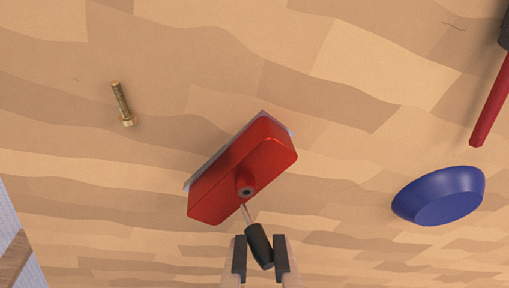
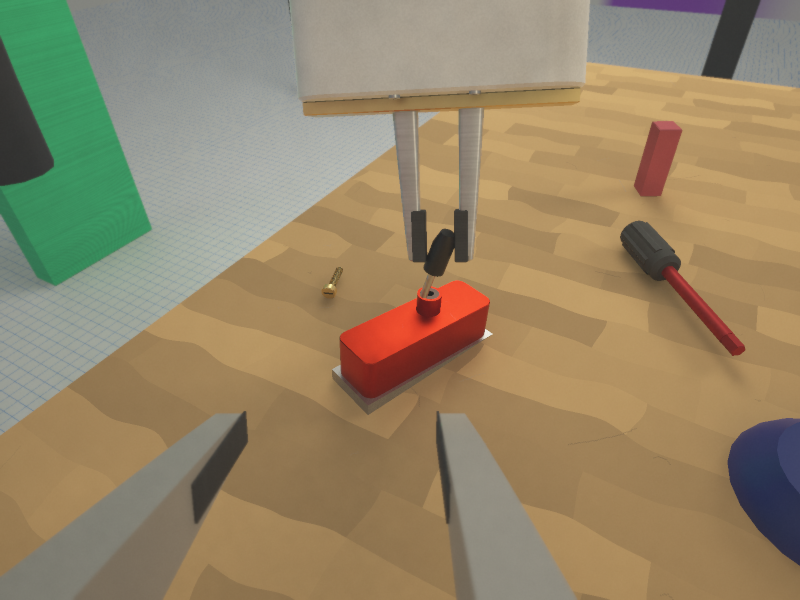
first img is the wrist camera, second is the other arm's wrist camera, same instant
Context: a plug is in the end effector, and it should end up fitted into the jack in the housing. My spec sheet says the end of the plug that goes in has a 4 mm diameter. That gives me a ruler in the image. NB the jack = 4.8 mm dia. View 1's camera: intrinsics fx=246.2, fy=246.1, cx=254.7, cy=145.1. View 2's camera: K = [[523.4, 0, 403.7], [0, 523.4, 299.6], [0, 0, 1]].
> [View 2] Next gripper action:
Tilt the plug's back end 14° to the left, pivoting on its tip. Shift the plug 3 mm to the right and 8 mm further from the camera. Then guide it straight in.
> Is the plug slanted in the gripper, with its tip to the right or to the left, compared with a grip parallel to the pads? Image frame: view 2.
Left
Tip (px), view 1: (242, 204)
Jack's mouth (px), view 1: (246, 192)
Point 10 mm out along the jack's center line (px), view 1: (248, 205)
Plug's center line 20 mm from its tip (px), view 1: (254, 232)
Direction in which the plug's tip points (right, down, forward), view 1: [-0.36, -0.59, 0.72]
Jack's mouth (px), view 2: (429, 293)
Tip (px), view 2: (423, 296)
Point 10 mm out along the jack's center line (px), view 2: (431, 278)
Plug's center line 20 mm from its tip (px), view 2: (434, 266)
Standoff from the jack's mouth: 3 mm
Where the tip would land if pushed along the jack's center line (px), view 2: (422, 301)
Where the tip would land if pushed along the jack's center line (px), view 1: (242, 201)
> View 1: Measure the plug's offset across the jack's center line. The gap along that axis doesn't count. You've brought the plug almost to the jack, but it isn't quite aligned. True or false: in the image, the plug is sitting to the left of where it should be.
True
